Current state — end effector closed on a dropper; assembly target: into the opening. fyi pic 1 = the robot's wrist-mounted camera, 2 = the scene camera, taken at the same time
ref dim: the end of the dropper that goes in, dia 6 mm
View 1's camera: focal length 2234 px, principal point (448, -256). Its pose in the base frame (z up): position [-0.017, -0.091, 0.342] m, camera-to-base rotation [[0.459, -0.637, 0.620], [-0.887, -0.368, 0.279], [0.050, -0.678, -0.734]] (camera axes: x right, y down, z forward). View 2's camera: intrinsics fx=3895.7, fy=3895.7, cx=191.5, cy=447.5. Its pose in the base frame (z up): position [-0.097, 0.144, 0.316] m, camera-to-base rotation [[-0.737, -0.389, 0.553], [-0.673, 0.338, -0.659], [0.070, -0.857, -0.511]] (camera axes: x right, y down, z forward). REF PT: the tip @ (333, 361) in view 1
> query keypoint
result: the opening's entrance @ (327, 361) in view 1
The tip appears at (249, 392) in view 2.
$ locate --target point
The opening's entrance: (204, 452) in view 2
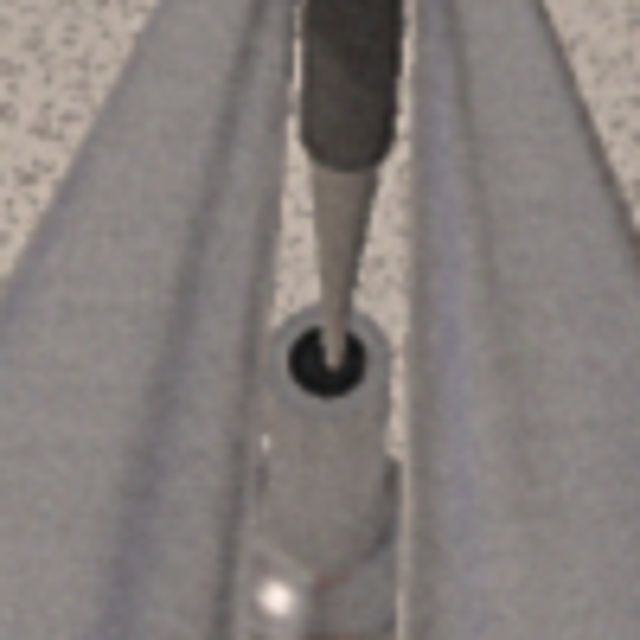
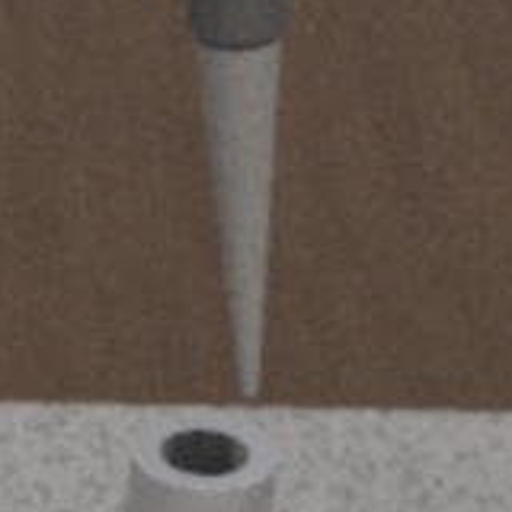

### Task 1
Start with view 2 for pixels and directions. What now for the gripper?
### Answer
Tilt the dropper's tail end 6.0° to the right and 2.4° toward the viewer, pivoting on its tip. Move the dropper 2.9 mm to the left. Then guide it straight in.
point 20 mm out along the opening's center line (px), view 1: (330, 239)
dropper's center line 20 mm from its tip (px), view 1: (342, 211)
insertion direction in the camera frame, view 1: [-0.05, 0.68, 0.73]
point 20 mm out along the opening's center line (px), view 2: (224, 215)
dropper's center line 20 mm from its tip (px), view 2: (241, 144)
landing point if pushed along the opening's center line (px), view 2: (243, 456)
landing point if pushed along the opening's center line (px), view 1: (332, 393)
